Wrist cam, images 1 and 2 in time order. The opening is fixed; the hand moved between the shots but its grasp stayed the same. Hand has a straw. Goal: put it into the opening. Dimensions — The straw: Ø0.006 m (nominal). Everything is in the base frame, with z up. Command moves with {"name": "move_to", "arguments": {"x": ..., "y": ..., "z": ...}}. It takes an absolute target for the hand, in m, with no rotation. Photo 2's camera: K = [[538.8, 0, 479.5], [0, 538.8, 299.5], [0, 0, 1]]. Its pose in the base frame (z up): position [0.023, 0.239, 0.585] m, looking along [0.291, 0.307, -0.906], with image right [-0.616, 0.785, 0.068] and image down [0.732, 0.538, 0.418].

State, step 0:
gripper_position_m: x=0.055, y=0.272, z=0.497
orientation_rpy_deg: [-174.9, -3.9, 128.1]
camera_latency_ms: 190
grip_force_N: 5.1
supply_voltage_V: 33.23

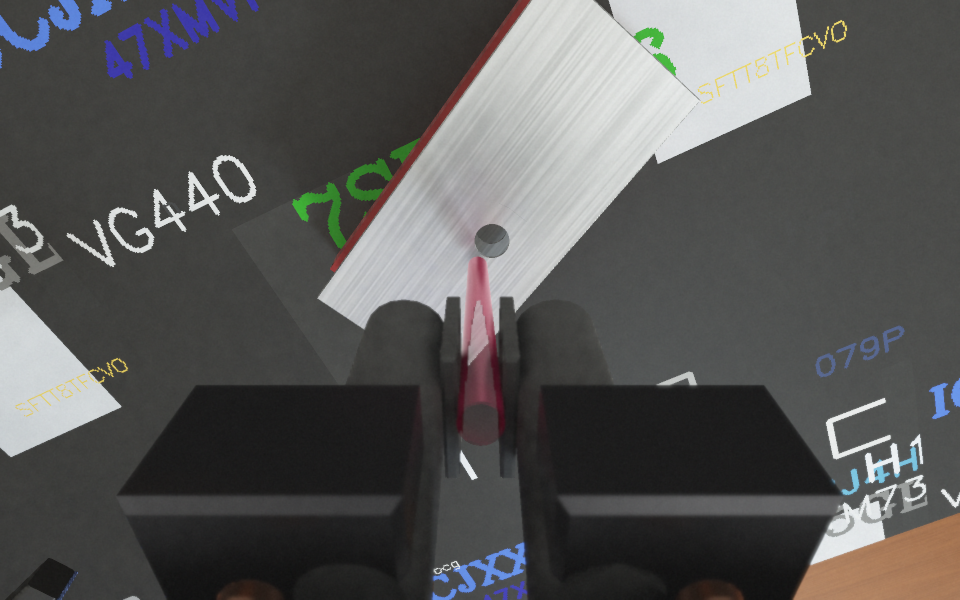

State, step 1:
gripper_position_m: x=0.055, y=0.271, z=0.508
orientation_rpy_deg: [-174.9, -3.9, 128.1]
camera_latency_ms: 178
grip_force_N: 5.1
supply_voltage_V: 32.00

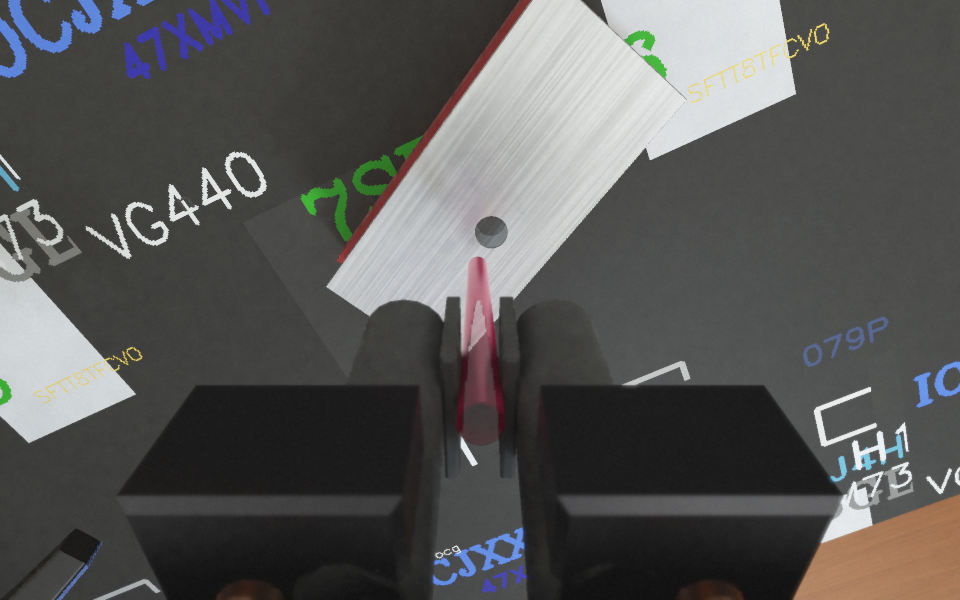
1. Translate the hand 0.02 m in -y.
{"name": "move_to", "arguments": {"x": 0.055, "y": 0.251, "z": 0.508}}
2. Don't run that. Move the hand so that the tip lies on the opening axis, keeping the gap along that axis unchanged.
{"name": "move_to", "arguments": {"x": 0.047, "y": 0.271, "z": 0.508}}
